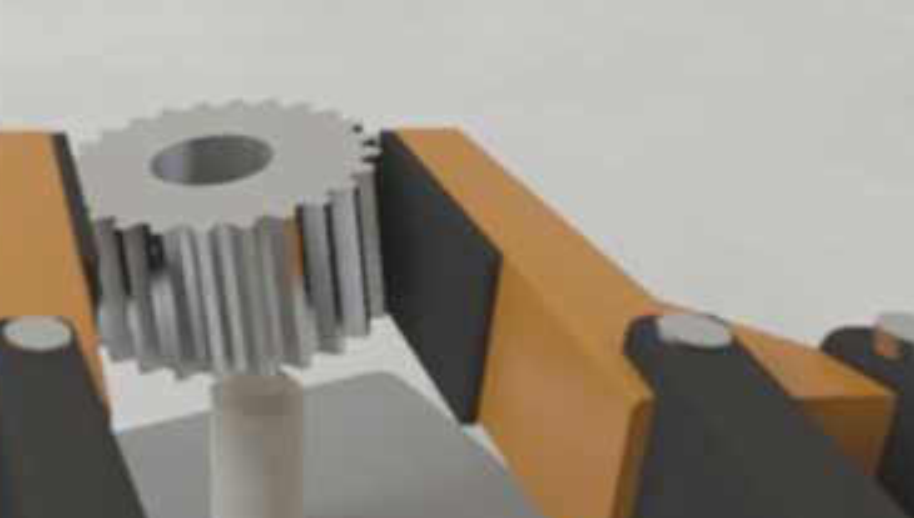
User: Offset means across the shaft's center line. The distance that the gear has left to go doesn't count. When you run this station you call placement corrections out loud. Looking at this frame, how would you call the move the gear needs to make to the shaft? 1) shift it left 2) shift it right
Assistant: 2
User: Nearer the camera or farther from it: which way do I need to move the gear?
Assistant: Farther from it.
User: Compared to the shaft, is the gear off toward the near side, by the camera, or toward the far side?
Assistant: Toward the near side, 2.4 mm.
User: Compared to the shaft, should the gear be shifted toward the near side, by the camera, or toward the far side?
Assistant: Toward the far side, 2.4 mm.
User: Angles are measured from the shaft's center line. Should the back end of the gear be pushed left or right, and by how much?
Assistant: Right, 6°
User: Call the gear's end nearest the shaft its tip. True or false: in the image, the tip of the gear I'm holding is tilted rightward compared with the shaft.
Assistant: True
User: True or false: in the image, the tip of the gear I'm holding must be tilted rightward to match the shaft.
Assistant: False
